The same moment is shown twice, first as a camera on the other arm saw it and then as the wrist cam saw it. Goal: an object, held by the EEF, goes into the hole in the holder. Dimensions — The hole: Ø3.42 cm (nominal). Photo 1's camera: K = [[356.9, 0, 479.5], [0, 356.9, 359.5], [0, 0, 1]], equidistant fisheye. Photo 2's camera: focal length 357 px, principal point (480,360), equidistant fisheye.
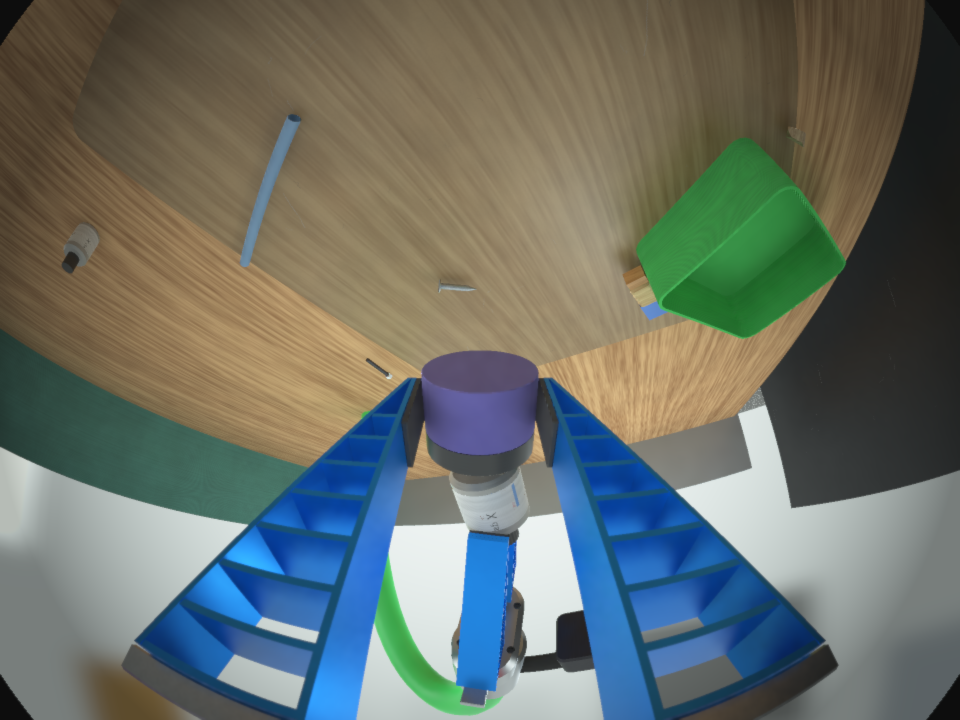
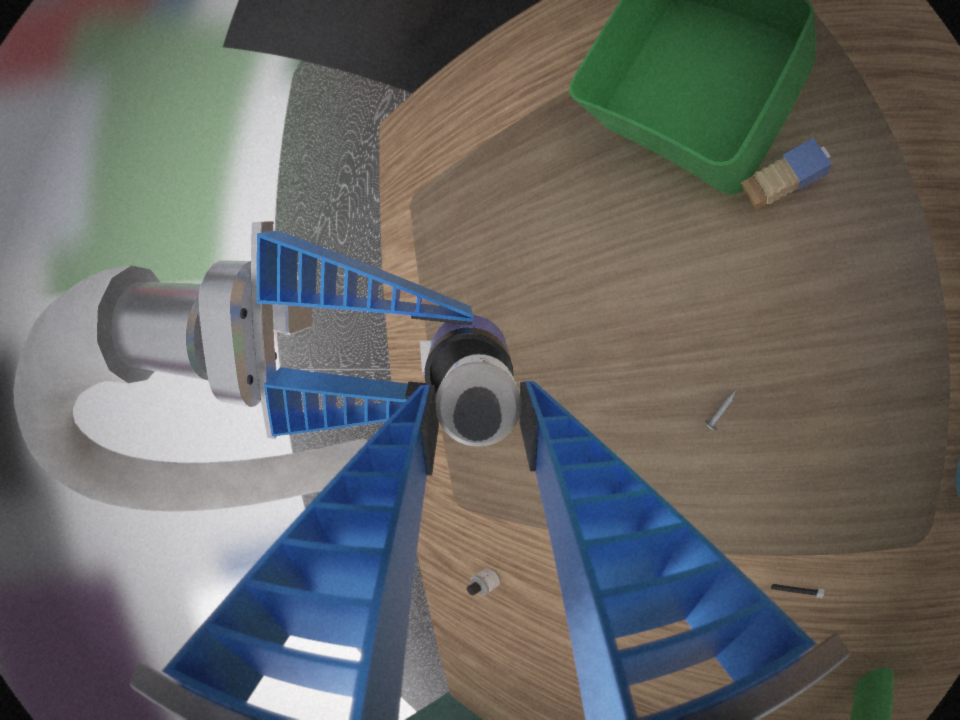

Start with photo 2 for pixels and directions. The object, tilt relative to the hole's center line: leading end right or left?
right

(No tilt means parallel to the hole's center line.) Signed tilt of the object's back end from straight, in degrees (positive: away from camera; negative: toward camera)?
-15°

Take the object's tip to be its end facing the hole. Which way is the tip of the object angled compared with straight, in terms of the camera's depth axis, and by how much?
Away from the camera, 15°
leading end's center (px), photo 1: (482,465)
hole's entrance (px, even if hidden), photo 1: (480,444)
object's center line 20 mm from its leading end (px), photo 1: (493,503)
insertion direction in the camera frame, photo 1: [0.00, -0.94, -0.34]
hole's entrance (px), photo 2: (468,376)
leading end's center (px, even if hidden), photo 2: (479,388)
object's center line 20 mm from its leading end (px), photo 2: (478,401)
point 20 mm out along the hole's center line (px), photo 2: (468,397)
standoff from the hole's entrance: 12.9 mm
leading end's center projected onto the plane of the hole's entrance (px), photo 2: (478,375)
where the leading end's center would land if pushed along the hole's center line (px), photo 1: (482,438)

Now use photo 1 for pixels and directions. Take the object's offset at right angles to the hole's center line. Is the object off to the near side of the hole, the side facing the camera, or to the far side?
far
